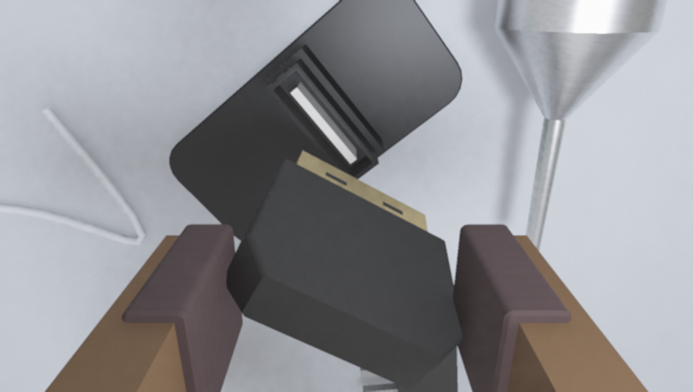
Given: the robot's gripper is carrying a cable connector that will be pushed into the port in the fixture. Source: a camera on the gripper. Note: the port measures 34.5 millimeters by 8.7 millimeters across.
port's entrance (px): (324, 127)
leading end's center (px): (357, 195)
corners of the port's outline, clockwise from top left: (272, 90), (296, 70), (372, 162), (350, 180)
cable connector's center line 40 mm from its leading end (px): (344, 311)
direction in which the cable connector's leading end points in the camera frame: [0.08, -0.48, 0.87]
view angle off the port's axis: 14 degrees

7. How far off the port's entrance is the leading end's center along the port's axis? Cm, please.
Can't tell exactly when looking along the axis: probably 1.40 to 2.90 cm. A look from the side would settle it.
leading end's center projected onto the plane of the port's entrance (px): (355, 161)
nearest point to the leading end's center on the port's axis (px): (319, 155)
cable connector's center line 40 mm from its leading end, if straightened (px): (363, 289)

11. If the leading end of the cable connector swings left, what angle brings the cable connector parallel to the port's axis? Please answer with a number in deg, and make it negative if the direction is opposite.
4

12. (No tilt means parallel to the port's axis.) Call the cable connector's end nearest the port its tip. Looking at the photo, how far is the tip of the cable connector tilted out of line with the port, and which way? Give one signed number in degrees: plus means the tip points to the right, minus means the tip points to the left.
4°

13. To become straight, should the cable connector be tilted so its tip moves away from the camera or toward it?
It should be tilted so its tip moves away from the camera.

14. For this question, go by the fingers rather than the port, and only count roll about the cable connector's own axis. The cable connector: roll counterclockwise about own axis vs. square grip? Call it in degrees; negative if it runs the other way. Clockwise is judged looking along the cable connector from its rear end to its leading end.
-29

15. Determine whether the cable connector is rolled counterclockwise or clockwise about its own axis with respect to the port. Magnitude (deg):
counterclockwise, 22 degrees

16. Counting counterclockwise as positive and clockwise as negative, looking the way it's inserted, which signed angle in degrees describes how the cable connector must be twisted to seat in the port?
-22°

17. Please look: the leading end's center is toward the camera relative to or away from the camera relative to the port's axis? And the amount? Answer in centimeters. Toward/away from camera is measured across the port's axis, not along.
away, 0.97 cm

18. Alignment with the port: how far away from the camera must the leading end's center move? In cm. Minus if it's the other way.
-0.97
